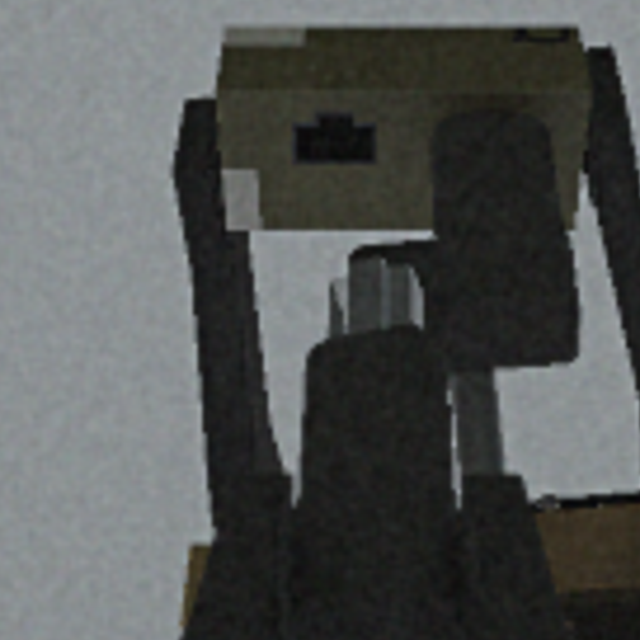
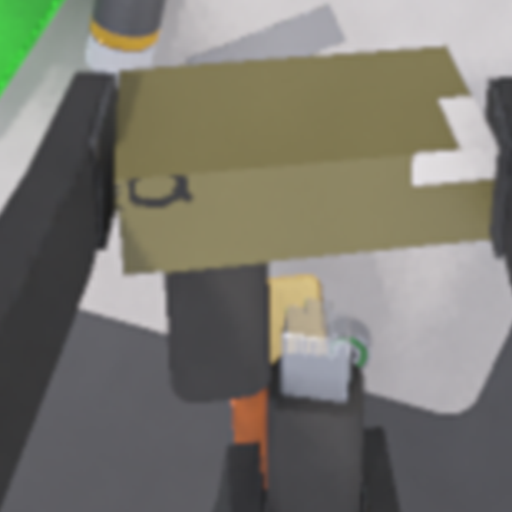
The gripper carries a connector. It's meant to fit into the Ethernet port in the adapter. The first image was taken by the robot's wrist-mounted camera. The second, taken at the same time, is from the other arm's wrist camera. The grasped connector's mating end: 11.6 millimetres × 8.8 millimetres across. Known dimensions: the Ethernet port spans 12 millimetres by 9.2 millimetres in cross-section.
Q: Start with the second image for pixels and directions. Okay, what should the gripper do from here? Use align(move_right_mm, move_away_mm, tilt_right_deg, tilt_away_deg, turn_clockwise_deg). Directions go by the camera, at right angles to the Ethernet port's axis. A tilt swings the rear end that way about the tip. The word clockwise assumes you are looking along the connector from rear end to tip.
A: align(6.0, 3.2, 0, -2, 16)
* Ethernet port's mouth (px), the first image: (334, 144)
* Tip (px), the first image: (376, 287)
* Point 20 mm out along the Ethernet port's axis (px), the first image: (331, 229)
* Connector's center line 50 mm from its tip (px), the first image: (377, 584)
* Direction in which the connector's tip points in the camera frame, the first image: [0.01, -0.61, 0.79]
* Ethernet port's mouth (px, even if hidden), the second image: (354, 175)
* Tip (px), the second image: (316, 323)
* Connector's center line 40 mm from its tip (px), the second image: (313, 474)
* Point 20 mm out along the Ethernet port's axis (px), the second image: (352, 267)
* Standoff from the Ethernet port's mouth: 30.0 mm
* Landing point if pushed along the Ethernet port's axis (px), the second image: (318, 187)
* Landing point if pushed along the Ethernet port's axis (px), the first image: (377, 154)
